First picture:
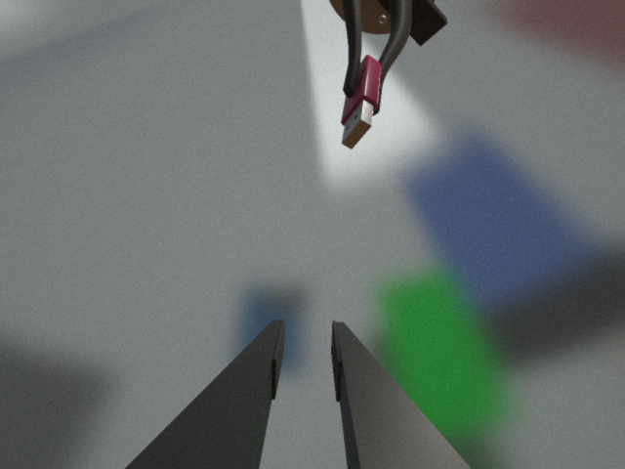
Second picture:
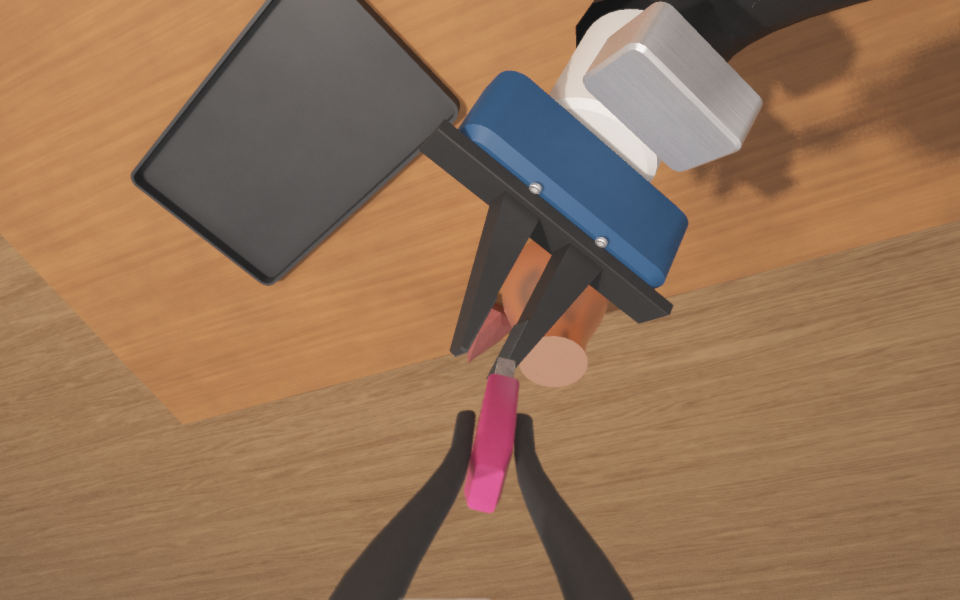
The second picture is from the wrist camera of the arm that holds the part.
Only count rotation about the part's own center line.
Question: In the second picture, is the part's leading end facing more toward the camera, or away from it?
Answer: Away
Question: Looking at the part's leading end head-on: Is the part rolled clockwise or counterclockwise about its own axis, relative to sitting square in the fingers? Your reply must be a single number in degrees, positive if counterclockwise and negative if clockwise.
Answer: 10
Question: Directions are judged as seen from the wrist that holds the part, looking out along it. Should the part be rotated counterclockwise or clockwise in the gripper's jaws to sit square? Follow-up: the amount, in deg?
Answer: Counterclockwise, 10 degrees
